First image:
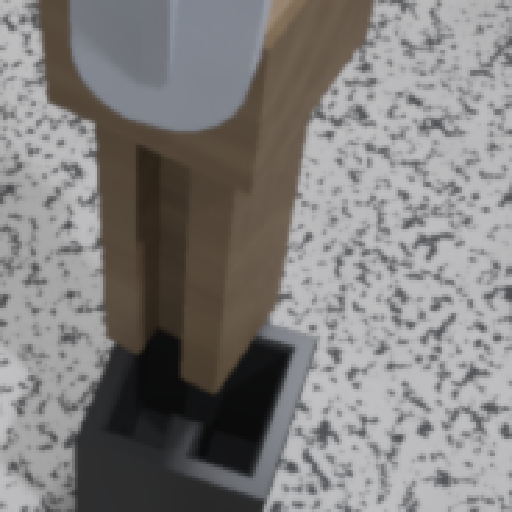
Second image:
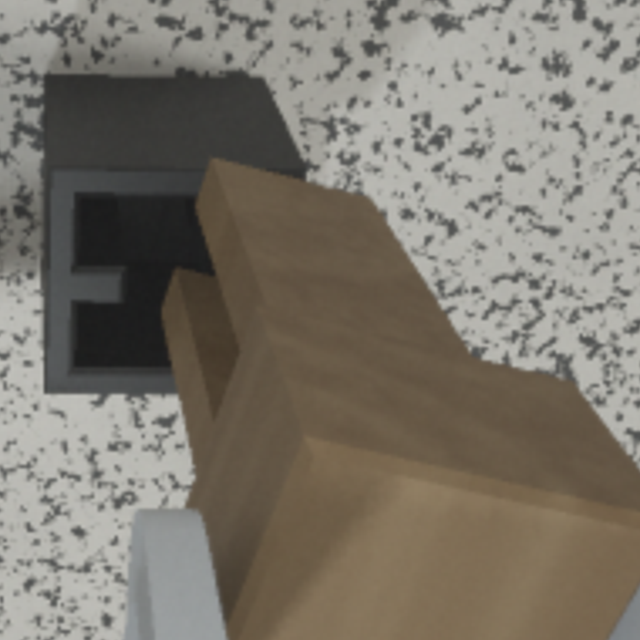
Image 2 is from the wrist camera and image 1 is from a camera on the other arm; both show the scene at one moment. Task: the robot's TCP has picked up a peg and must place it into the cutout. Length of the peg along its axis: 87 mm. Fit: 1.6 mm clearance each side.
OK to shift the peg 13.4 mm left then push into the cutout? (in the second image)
Not yet. Tilt the peg's tail end 2° away from the camera, pivoting on its tip. Roll it 13° counterclockwise, as seen from its tail end. Then make that move, and guide it straight in.

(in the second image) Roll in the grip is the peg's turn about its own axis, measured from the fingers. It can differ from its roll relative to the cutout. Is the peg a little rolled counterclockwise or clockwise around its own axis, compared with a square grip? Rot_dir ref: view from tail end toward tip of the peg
Clockwise
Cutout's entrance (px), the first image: (198, 387)
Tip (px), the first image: (192, 319)
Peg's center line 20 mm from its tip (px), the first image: (196, 253)
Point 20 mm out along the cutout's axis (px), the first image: (209, 326)
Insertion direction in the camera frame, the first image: [0.05, 0.46, 0.89]
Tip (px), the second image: (263, 256)
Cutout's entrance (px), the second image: (169, 288)
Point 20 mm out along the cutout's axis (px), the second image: (183, 356)
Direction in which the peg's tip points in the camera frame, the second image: [-0.01, -0.54, 0.84]
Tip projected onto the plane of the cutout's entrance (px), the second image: (263, 253)
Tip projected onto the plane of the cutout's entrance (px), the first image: (191, 322)

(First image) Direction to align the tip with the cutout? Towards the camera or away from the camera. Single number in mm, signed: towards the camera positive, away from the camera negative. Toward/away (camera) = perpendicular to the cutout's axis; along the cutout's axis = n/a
13.1

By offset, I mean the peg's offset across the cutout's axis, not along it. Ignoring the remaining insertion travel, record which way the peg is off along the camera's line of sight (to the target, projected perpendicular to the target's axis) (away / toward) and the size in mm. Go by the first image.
Away, 13.1 mm
